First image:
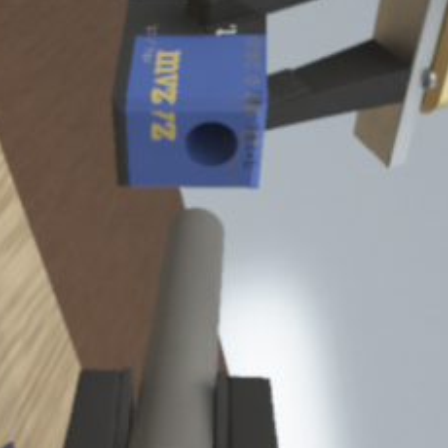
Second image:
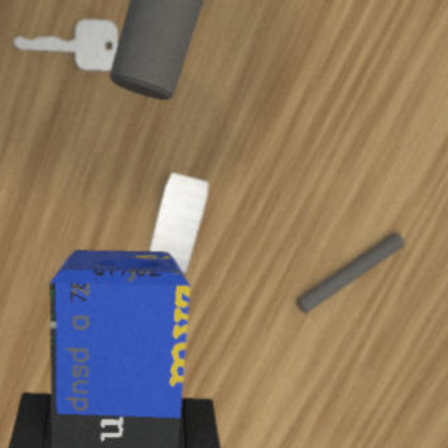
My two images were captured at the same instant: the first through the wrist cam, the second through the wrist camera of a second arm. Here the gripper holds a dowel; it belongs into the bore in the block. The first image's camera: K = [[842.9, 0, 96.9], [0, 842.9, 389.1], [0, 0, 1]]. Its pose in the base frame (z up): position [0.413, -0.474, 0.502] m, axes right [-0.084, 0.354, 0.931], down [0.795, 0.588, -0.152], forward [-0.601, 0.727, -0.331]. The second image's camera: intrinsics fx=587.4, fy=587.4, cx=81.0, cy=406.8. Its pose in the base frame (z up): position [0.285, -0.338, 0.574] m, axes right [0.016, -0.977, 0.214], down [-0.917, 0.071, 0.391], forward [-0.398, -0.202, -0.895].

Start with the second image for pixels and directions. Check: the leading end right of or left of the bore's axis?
Right
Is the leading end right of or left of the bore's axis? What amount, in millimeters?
Right, 0.6 mm
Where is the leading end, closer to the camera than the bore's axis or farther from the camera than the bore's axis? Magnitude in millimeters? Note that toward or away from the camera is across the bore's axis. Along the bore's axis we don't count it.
Farther, 2.0 mm
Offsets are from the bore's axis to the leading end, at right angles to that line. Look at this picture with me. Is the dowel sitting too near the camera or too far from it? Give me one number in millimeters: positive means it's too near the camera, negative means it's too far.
-2.0 mm
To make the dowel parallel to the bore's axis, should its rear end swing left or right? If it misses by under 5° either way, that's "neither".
Left
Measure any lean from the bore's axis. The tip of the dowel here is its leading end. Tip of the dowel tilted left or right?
Left
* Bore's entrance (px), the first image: (211, 144)
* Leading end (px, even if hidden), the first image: (195, 232)
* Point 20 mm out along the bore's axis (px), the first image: (207, 210)
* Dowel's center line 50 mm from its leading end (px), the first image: (176, 397)
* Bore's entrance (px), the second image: (129, 263)
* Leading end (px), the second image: (140, 90)
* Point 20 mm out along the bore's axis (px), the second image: (134, 137)
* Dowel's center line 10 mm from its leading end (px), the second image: (160, 20)
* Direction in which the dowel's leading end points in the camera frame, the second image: [-0.28, 0.89, 0.36]
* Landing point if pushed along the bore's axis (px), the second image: (133, 262)
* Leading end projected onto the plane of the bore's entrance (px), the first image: (201, 141)
